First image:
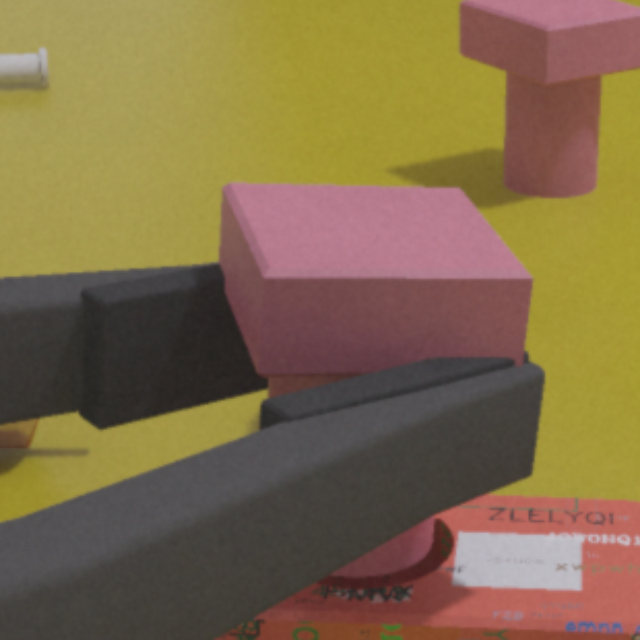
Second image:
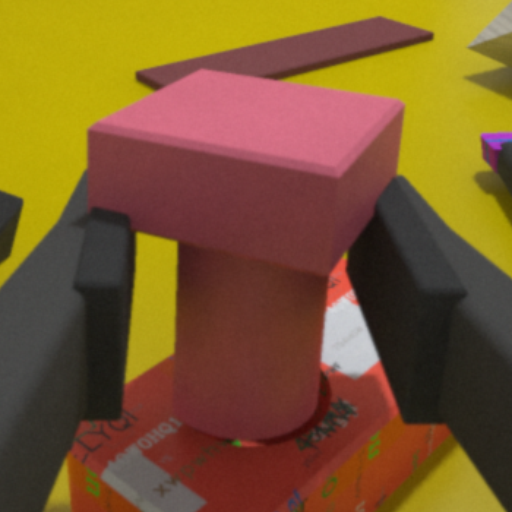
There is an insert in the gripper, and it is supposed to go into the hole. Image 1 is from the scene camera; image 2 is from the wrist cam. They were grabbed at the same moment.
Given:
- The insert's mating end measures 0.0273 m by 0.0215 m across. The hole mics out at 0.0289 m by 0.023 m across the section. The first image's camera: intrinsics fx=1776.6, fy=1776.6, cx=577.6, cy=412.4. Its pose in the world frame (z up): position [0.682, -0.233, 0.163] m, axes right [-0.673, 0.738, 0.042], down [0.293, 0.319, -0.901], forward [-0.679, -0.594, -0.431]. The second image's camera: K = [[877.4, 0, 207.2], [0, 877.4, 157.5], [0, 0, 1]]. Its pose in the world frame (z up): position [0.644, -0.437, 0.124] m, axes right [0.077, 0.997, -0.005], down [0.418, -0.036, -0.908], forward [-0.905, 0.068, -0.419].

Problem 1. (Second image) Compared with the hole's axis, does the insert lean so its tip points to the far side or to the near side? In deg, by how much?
5° to the near side

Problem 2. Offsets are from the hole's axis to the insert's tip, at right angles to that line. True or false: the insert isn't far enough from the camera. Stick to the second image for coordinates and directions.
True

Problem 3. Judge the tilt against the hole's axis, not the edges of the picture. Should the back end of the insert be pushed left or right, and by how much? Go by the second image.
Left, 2°

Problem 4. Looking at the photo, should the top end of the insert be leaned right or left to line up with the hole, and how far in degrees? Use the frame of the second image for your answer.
Left, 2°

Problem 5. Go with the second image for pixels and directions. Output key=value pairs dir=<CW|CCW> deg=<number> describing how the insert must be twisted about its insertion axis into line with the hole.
dir=CW deg=19

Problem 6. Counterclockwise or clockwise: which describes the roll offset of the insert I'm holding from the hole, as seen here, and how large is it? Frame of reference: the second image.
Counterclockwise, 19°.

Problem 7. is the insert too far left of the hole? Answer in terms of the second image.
yes
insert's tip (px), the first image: [346, 533]
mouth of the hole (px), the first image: [363, 541]
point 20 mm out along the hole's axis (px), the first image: [362, 429]
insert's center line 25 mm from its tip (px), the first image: [358, 390]
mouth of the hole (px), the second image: [251, 388]
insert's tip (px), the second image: [240, 389]
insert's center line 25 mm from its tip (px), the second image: [247, 263]
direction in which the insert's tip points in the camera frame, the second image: [-0.04, 0.94, 0.35]
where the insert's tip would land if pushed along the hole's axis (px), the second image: [240, 395]
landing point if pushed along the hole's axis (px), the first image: [346, 540]

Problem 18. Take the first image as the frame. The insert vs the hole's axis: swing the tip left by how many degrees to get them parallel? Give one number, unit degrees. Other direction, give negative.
-5

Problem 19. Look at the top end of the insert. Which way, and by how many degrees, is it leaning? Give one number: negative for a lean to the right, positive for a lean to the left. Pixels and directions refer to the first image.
-5°
